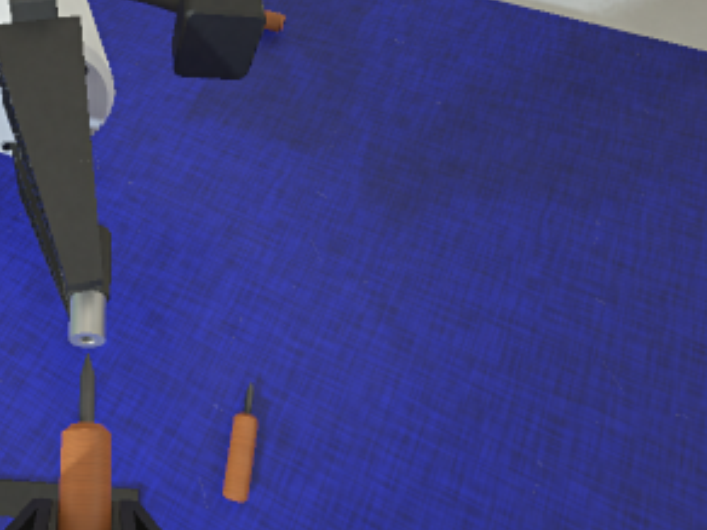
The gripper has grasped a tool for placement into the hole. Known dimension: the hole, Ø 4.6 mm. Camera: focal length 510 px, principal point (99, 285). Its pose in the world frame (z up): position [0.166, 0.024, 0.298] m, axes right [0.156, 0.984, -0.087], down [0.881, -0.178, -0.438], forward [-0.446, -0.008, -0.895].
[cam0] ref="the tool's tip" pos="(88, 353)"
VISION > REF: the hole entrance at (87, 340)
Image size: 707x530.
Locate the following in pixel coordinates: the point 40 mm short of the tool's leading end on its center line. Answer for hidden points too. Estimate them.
(85, 510)
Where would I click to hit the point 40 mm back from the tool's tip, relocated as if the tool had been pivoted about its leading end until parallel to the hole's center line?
(82, 509)
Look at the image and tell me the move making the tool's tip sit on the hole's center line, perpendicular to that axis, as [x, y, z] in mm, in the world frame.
[0.4, -2.4, -15.6]
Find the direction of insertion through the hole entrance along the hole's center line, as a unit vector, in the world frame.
[-0.98, 0.17, -0.05]
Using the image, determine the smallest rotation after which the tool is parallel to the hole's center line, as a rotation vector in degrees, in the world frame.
[0, -2, -1]
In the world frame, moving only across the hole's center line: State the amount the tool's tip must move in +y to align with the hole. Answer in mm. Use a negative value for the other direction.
-2.4
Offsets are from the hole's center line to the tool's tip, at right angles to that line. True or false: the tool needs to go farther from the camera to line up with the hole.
True
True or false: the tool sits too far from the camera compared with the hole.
False
